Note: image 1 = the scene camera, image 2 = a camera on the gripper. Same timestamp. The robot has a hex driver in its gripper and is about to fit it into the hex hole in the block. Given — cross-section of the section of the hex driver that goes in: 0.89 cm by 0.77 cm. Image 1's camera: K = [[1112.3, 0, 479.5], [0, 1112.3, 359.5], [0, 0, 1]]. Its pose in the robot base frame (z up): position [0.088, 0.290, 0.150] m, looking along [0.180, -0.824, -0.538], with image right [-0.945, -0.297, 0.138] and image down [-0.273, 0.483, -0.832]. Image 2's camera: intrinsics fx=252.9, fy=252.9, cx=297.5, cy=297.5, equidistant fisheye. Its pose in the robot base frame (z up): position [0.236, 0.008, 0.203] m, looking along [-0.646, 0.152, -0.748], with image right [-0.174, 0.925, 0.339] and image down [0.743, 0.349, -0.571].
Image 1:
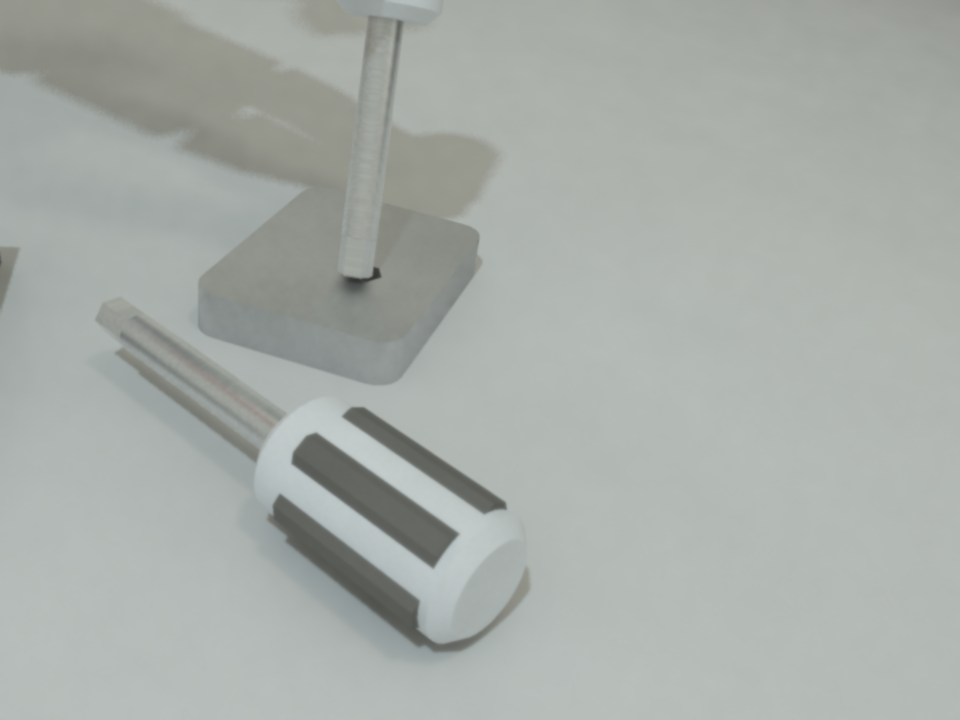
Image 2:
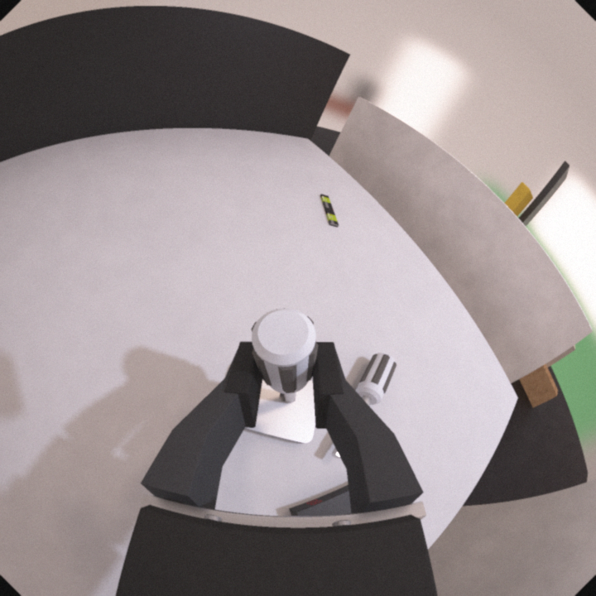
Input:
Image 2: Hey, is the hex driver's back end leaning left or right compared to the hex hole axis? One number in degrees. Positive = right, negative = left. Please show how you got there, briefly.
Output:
Tip at (290, 398)
50 mm back along its center line: (288, 379)
If it were straight, that would be at (315, 379)
The difference has a component of 25.7 px left
At about 1.52 px/mm, that's 25.7 / 1.52 = 16.9 mm
Its back end leans asin(16.9 / 50) = 20° that way, so its tip points right
Answer: -20
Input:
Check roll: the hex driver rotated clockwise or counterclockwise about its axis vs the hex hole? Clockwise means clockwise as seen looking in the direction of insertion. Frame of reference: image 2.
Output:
counterclockwise
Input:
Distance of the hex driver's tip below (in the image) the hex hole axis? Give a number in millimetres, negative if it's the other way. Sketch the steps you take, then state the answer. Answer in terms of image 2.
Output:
Tip at (290, 398), hex hole at (284, 396)
Gap along the axis ≈ 1.3 mm
Pushed straight in, it lands at (290, 398)
Its miss has a component of 1.9 px toward the bottom of the picture
Scale that way ≈ 1.18 px/mm
Offset = 1.9 / 1.18 = 1.6 mm
Answer: +1.6
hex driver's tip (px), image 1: (354, 275)
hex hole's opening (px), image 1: (364, 272)
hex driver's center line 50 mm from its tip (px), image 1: (379, 72)
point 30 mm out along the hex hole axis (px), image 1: (374, 163)
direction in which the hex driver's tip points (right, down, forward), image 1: [-0.15, 0.96, 0.22]
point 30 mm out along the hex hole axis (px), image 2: (297, 386)
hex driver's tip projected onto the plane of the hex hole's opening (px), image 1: (354, 279)
